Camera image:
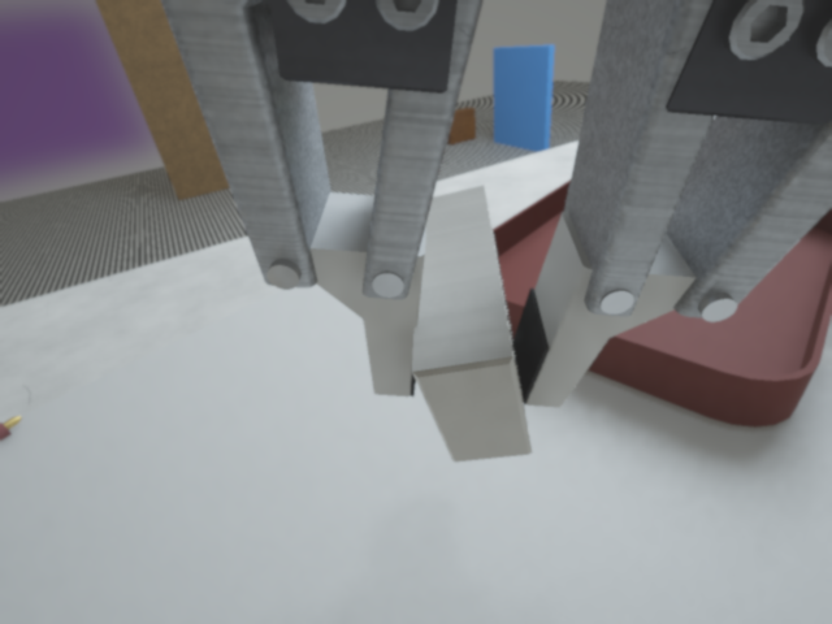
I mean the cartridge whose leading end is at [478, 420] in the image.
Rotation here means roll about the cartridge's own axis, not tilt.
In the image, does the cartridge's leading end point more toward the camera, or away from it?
toward

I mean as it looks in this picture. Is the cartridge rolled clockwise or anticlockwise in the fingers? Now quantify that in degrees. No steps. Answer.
anticlockwise, 20°
